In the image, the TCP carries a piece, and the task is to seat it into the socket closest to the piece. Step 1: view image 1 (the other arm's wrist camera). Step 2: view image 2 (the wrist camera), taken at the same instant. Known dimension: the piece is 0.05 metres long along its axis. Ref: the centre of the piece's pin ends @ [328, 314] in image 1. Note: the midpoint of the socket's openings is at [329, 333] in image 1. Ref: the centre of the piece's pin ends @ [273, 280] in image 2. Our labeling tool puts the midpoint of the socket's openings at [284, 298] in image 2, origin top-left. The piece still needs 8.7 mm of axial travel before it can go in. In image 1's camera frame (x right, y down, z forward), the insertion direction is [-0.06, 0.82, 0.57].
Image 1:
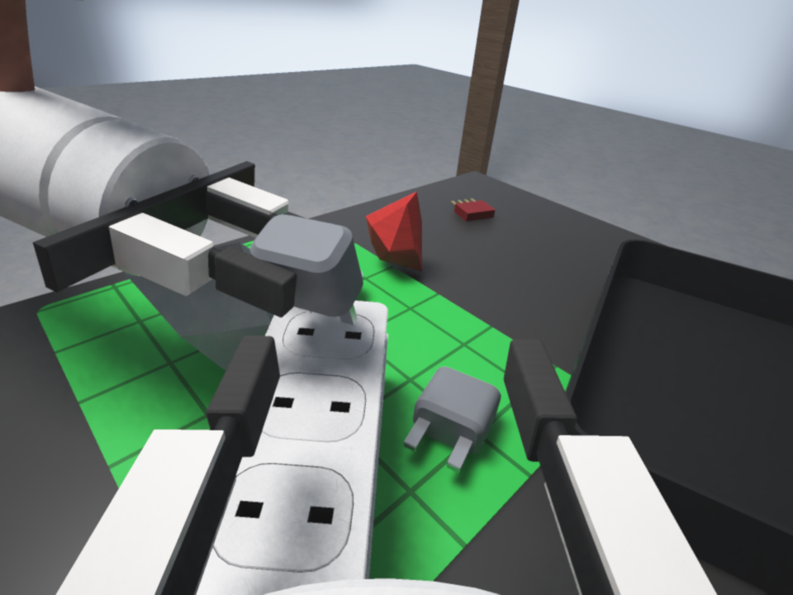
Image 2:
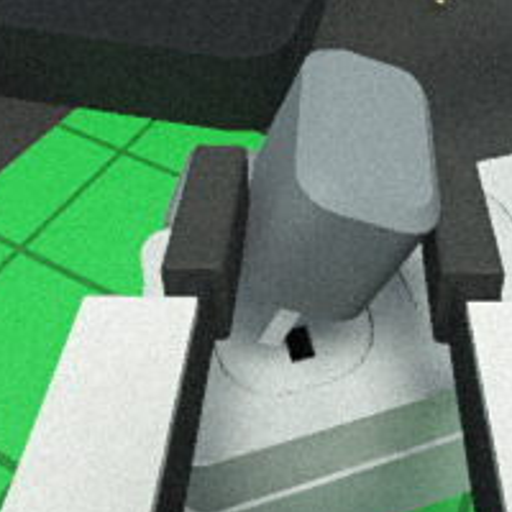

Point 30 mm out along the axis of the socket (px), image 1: [328, 279]
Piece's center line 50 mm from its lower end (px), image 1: [299, 236]
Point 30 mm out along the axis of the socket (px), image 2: [286, 205]
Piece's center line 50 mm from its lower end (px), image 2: [375, 121]
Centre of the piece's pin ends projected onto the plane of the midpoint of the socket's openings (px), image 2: [273, 305]
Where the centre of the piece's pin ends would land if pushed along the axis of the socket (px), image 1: [328, 329]

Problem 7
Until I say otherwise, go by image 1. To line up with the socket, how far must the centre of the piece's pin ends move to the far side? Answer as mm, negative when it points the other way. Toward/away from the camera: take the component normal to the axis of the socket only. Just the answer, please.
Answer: -2.9

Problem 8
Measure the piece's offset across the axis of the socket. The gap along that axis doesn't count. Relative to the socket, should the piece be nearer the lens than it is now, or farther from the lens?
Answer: Nearer

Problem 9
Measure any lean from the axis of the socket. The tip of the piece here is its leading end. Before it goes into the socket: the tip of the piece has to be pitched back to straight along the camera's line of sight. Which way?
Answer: Toward the lens

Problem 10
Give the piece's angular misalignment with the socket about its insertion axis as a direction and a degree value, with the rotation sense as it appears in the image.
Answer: clockwise 19.3 deg

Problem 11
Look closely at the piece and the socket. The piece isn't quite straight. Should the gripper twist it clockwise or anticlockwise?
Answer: anticlockwise

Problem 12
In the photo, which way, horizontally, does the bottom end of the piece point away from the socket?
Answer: Right

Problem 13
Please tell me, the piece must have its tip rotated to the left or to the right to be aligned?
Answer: To the left.
